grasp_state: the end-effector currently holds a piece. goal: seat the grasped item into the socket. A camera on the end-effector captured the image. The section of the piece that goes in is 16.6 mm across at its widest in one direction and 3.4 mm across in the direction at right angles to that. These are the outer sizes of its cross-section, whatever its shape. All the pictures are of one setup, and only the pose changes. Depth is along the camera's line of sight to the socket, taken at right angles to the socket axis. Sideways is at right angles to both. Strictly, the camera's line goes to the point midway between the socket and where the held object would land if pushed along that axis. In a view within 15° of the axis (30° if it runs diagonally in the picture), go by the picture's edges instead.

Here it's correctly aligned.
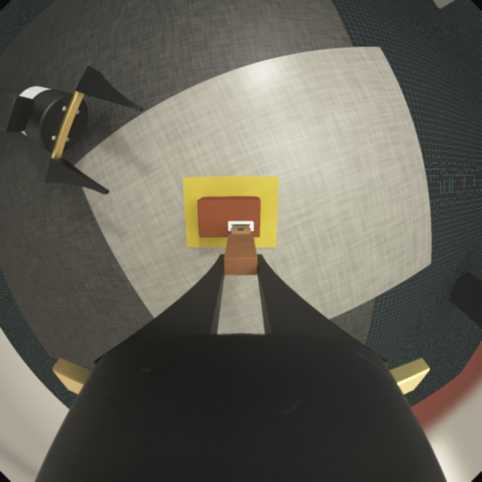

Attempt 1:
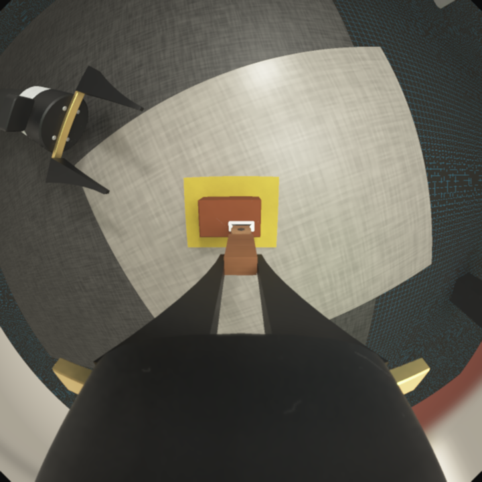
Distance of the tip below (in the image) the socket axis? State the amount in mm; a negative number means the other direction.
0
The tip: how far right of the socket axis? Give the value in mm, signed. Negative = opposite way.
0
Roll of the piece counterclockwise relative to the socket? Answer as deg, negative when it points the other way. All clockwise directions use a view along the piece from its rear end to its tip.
0
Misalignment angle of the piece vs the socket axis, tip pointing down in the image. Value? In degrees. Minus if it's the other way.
0
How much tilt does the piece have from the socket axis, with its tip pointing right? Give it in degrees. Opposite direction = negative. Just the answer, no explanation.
0
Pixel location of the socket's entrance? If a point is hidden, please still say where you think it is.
[241, 226]

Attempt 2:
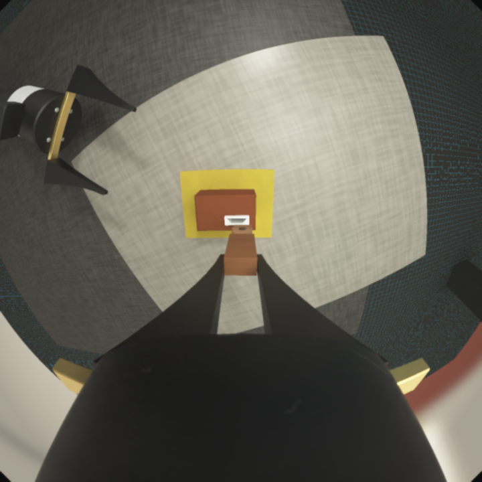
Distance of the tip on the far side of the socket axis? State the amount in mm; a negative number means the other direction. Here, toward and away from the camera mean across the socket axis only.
2
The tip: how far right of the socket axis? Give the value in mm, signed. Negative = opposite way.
6
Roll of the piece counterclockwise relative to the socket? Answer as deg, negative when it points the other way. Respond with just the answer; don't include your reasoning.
0
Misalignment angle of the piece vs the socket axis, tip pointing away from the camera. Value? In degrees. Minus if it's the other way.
6
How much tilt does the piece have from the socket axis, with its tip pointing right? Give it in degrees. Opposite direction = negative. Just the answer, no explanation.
2
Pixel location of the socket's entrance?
[236, 220]

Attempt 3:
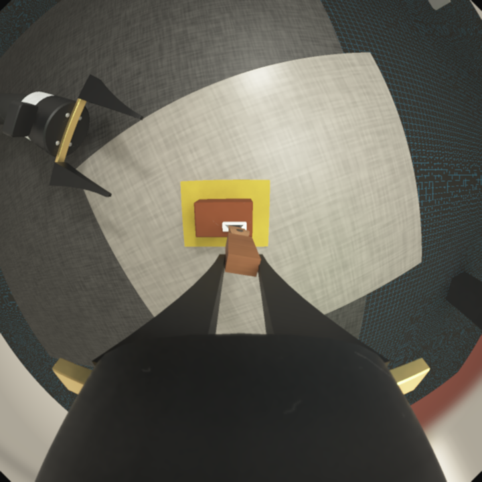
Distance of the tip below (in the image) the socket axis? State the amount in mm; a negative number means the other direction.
-3
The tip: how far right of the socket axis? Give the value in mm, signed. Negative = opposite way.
2
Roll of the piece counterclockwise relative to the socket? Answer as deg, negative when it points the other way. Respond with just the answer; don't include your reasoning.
-12
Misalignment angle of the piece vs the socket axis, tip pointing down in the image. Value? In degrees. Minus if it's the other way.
1
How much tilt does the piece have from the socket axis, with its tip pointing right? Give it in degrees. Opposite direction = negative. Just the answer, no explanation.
-3
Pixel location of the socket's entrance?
[234, 226]

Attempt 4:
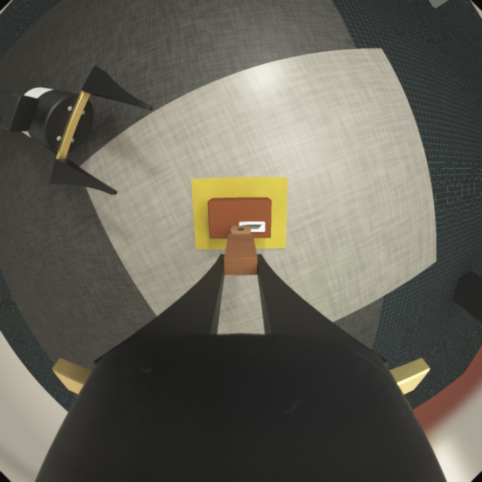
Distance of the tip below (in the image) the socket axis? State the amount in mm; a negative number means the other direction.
0
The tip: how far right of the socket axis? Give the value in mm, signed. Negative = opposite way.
-11
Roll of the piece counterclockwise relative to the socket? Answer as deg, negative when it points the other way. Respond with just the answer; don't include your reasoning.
-1
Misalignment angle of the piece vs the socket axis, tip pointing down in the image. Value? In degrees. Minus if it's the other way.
-1
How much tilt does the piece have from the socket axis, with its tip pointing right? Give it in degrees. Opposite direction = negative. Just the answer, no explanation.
0
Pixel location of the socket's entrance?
[252, 227]

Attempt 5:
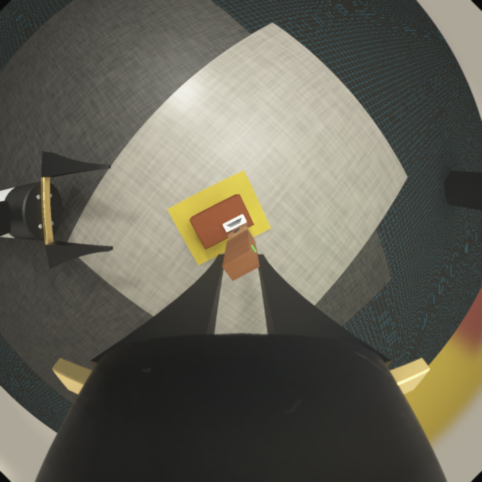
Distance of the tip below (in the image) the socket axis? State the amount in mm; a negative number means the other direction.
0
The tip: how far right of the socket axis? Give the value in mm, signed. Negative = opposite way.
2
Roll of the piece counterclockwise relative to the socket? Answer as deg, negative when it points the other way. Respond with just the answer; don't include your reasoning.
6
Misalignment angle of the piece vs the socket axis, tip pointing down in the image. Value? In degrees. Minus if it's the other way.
-5
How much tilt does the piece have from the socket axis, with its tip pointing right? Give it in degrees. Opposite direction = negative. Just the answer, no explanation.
9
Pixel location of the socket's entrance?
[234, 223]

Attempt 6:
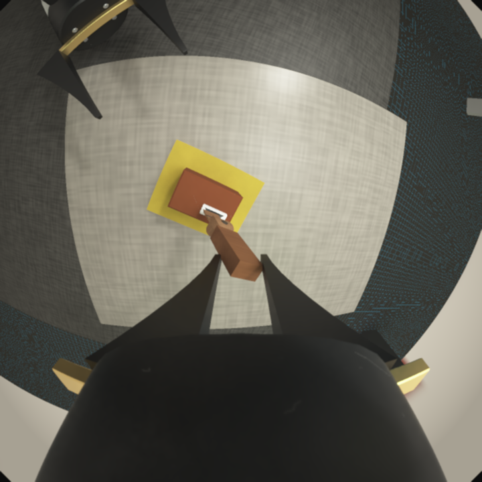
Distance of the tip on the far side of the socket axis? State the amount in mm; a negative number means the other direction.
-2
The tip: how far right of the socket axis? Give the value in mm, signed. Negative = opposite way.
-3
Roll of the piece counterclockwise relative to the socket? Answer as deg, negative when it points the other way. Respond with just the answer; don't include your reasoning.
-1
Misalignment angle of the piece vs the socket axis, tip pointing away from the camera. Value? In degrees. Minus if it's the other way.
-8
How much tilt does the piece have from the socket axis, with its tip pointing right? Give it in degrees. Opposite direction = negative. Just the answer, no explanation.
-11
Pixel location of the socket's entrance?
[213, 214]

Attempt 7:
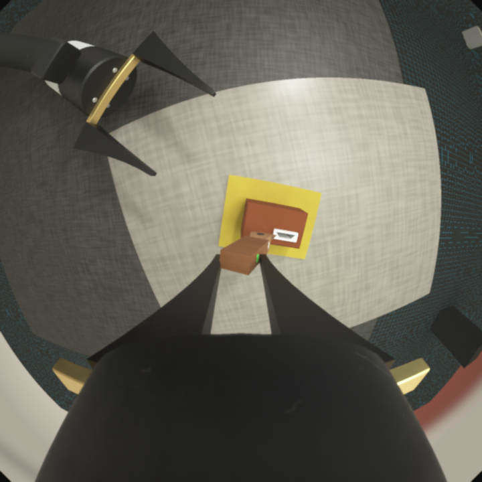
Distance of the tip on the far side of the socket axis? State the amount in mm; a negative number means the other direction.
-10
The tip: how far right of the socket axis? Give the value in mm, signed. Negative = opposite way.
-14
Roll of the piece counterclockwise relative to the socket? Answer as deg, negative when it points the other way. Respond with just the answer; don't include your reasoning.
4
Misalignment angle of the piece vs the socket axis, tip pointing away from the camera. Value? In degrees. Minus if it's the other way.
16
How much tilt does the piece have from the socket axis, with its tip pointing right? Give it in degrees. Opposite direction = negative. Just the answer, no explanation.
14
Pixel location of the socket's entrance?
[285, 235]
